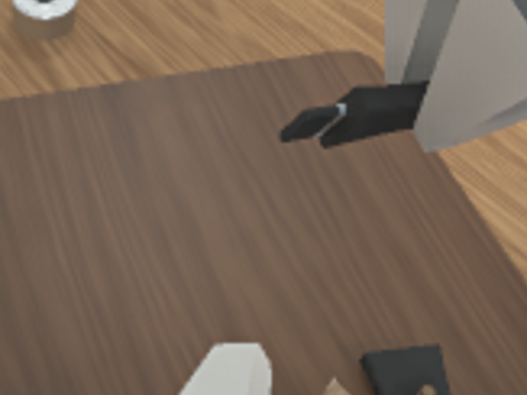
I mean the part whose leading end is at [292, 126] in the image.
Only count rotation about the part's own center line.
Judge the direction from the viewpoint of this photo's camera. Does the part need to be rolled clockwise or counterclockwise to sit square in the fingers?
counterclockwise
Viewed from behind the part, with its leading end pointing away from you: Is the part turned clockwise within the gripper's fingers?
no
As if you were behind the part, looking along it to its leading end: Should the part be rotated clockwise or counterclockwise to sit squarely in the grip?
clockwise
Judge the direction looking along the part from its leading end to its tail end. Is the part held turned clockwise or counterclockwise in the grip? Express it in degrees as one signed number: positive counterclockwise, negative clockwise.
-15
